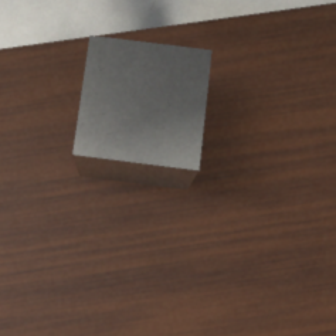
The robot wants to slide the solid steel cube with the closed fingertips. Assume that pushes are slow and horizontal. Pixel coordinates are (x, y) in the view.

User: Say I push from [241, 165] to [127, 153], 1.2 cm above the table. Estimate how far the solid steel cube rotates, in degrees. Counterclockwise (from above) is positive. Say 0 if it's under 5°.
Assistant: -22
